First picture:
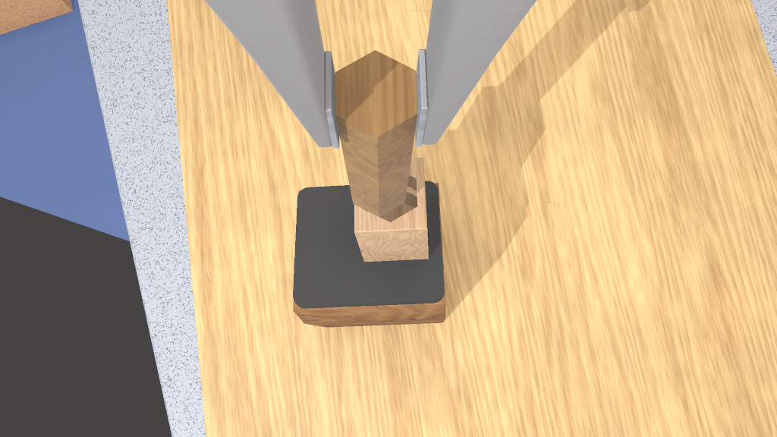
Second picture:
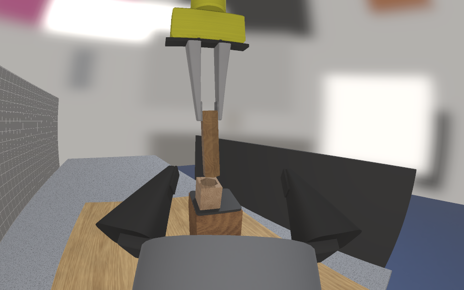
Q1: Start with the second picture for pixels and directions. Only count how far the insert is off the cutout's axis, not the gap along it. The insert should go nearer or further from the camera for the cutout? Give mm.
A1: Nearer, 4 mm.
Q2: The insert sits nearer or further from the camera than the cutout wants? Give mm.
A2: Further, 4 mm.
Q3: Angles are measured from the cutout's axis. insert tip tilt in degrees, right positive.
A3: 7.7
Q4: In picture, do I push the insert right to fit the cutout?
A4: No
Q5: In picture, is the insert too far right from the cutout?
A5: Yes
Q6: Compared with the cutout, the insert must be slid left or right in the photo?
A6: Left
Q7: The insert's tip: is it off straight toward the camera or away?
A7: Toward, by 9.3°.
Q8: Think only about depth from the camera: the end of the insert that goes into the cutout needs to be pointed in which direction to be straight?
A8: Away from the camera
